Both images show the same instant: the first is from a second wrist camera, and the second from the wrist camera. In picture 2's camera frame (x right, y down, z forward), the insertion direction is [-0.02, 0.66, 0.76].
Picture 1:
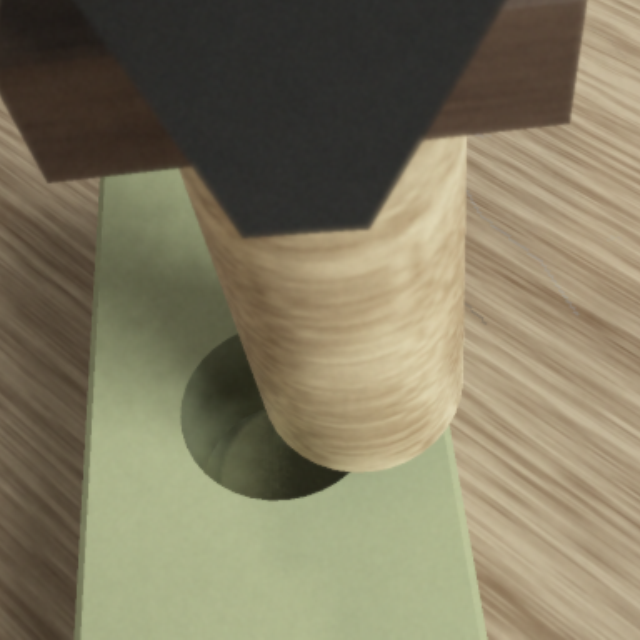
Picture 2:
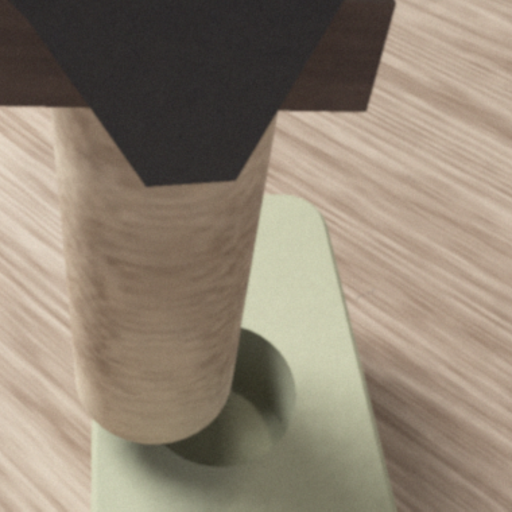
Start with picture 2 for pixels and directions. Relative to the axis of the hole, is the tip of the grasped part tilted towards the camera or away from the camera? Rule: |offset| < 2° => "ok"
Towards
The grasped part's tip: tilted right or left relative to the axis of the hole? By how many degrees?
Left, 3.9°
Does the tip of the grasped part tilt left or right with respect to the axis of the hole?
Left
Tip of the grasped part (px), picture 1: [361, 375]
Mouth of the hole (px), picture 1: [280, 406]
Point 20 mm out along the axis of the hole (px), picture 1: [268, 323]
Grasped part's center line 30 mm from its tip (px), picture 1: [340, 249]
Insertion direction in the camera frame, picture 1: [0.02, 0.61, 0.79]
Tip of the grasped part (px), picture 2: [154, 371]
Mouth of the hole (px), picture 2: [219, 390]
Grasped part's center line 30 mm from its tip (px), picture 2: [159, 251]
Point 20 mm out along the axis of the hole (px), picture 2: [221, 331]
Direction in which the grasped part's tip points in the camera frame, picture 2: [-0.08, 0.72, 0.69]
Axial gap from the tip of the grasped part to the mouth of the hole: 7.4 mm
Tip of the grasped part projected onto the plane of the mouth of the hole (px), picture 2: [156, 391]
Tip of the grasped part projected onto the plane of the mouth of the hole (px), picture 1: [362, 404]
